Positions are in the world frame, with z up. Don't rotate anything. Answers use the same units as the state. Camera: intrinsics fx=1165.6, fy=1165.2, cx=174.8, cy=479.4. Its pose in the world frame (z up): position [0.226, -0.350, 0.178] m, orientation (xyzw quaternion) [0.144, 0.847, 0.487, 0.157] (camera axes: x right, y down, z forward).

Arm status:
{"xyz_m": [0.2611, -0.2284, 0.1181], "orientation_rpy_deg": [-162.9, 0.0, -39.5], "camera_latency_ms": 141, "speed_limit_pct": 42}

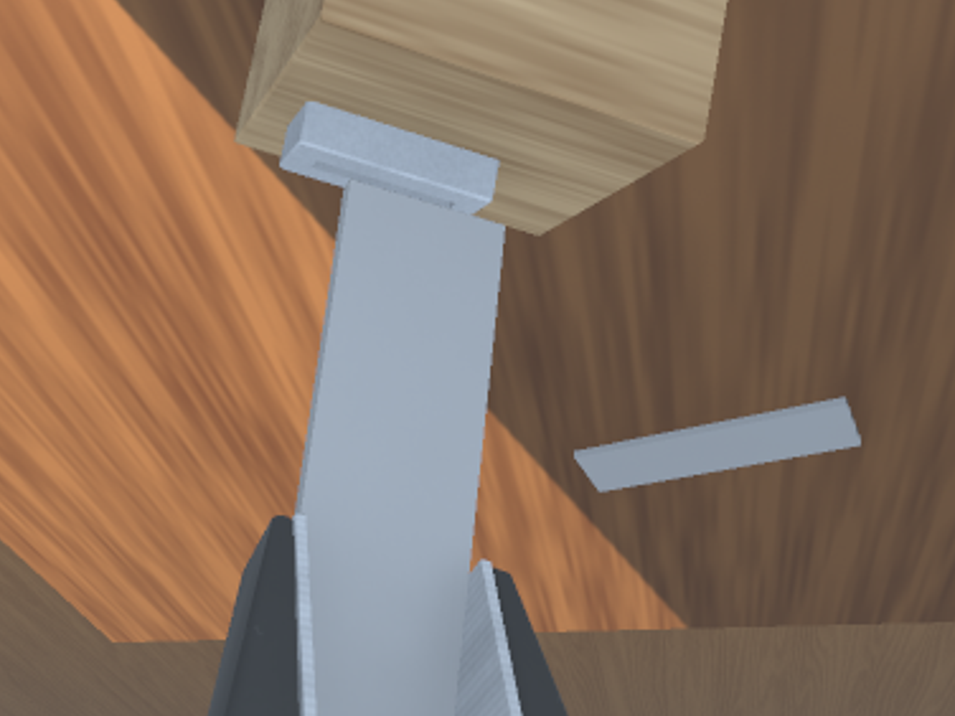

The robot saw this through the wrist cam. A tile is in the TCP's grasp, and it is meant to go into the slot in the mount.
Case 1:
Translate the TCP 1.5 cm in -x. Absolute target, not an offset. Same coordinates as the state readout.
[0.2461, -0.2284, 0.1181]
